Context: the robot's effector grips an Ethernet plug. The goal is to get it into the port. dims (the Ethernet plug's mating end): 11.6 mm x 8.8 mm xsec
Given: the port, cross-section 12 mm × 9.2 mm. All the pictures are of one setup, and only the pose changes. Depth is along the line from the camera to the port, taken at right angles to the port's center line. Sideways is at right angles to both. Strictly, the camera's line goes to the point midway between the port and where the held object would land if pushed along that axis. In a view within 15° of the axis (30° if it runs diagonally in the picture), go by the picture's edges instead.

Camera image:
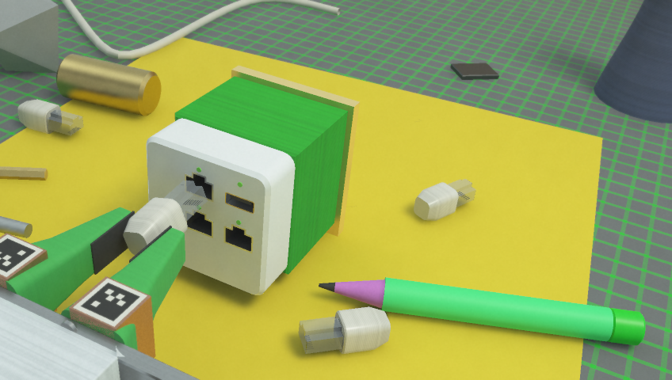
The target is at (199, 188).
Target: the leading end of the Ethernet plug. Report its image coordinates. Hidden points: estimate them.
(193, 192)
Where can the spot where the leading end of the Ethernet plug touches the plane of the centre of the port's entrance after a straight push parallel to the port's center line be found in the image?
(199, 187)
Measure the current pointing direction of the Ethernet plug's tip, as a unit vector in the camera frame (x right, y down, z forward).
[0.43, -0.53, 0.73]

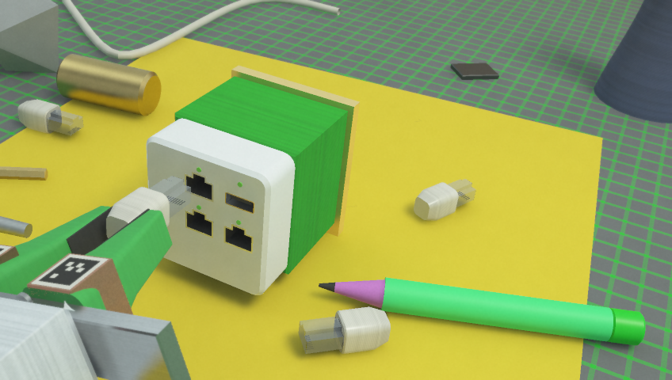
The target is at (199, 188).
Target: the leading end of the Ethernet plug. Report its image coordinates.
(177, 190)
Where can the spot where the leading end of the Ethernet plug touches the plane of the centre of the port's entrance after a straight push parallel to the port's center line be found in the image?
(198, 174)
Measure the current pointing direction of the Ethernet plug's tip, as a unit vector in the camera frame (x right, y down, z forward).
[0.39, -0.40, 0.83]

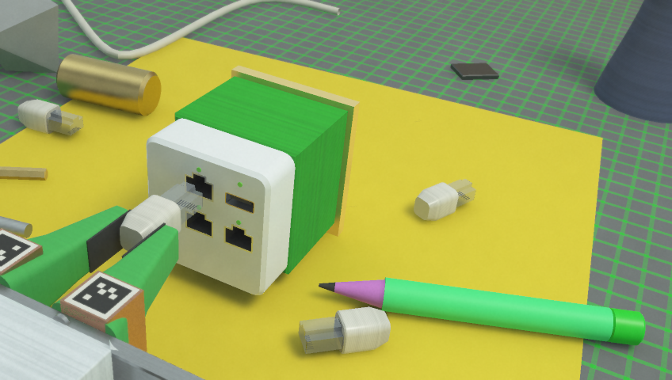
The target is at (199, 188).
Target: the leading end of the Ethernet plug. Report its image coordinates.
(190, 195)
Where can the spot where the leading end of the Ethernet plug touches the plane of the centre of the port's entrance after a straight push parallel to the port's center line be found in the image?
(199, 188)
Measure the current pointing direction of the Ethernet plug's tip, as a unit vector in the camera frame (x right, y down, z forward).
[0.43, -0.45, 0.78]

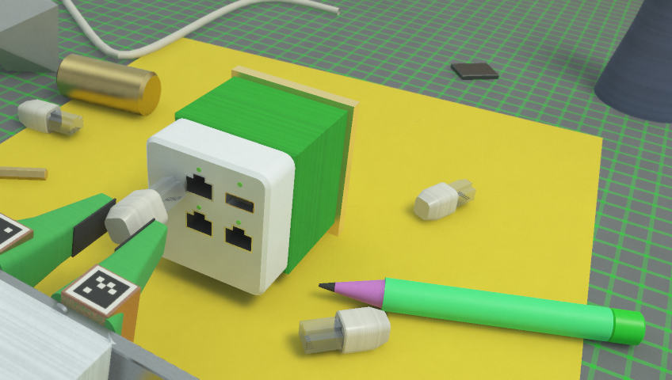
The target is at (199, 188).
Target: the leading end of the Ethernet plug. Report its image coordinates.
(173, 188)
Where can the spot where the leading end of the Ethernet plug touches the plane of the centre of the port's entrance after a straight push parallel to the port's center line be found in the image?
(175, 187)
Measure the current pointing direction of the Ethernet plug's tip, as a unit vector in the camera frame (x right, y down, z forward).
[0.39, -0.44, 0.81]

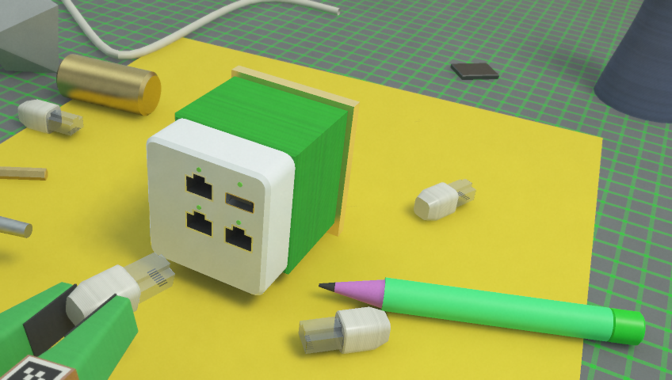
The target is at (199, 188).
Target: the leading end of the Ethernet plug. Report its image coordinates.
(163, 268)
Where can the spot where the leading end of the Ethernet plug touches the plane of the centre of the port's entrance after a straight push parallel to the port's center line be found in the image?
(227, 213)
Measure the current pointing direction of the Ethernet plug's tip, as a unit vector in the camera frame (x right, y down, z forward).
[0.65, -0.34, 0.68]

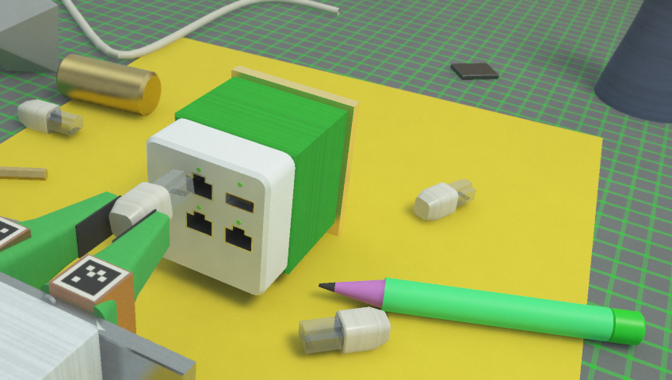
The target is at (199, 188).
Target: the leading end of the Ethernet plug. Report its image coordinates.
(181, 182)
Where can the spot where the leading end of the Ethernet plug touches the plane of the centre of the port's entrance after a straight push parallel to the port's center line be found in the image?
(190, 175)
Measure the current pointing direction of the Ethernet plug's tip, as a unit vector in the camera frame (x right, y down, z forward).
[0.43, -0.45, 0.78]

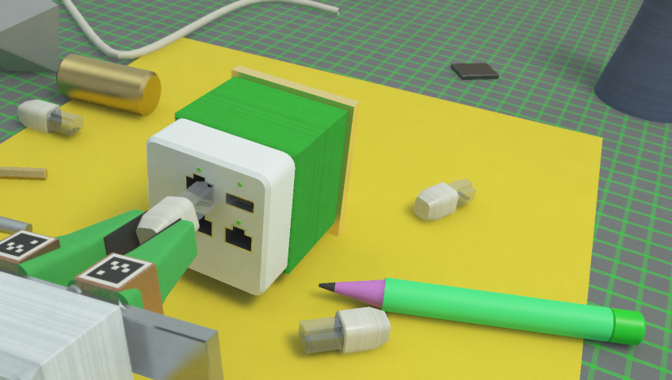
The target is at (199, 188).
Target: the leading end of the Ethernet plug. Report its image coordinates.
(205, 193)
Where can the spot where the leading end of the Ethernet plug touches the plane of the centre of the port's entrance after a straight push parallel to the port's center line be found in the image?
(206, 193)
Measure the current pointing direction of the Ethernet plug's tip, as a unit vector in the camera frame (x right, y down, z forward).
[0.44, -0.47, 0.76]

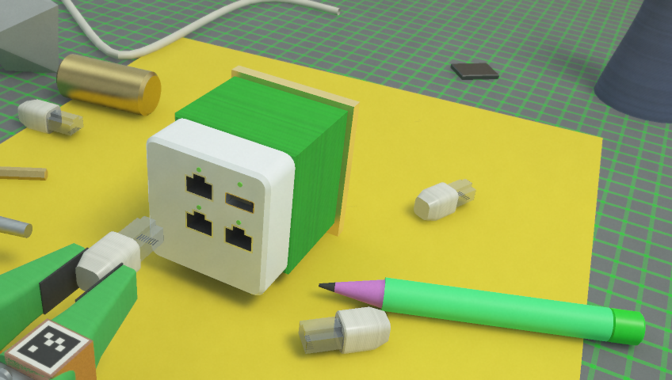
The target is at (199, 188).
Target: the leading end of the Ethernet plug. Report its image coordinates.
(150, 229)
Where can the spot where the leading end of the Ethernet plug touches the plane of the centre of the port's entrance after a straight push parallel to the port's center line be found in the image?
(188, 200)
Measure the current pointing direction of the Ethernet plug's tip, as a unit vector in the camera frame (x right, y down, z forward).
[0.41, -0.46, 0.79]
